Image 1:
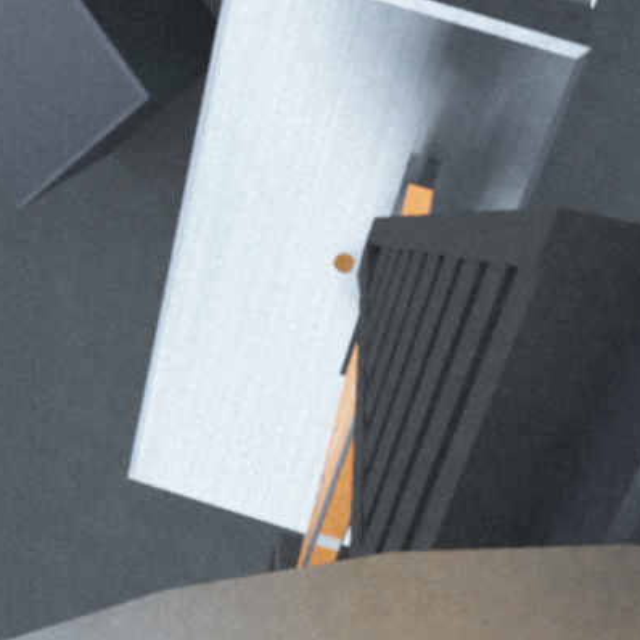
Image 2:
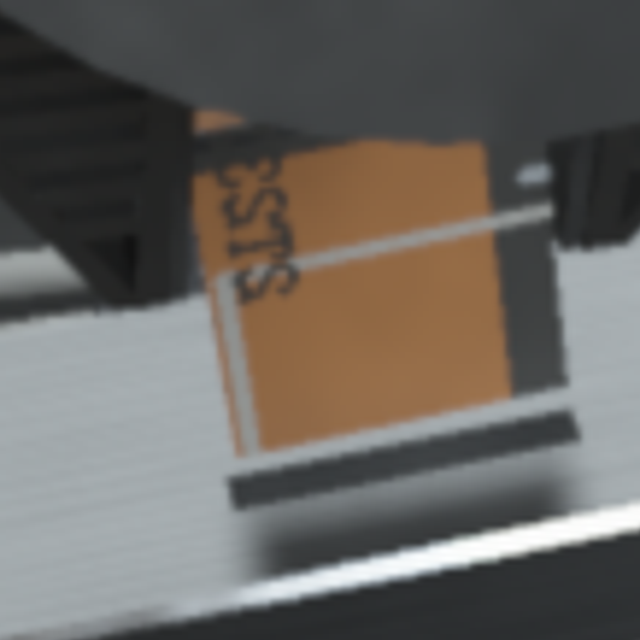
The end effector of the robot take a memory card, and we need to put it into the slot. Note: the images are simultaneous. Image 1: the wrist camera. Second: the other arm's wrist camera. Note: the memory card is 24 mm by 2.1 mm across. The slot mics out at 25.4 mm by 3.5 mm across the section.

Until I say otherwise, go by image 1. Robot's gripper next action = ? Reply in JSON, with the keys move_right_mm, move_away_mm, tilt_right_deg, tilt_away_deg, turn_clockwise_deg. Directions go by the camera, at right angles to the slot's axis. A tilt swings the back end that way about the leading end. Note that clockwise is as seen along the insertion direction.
{"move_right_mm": 0.1, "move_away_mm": 0.1, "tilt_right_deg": -1, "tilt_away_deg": -2, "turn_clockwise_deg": 0}
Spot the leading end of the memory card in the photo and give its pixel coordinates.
(383, 298)
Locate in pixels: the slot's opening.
(389, 276)
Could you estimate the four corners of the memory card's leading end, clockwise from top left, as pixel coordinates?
(409, 182), (432, 189), (360, 399), (339, 393)
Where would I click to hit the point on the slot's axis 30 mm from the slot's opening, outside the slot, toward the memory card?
(337, 470)
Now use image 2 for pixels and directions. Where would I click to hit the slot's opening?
(404, 459)
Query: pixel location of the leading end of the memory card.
(401, 414)
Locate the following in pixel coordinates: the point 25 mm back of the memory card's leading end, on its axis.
(367, 163)
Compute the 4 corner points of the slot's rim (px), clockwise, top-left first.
(225, 476), (571, 407), (582, 441), (233, 512)
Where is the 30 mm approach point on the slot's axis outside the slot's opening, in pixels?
(372, 150)
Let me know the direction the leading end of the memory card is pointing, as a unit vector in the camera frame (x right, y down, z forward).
[0.07, 0.78, 0.62]
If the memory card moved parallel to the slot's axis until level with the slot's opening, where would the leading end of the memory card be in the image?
(405, 457)
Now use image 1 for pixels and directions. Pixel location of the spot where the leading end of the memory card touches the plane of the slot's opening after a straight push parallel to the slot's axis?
(389, 274)
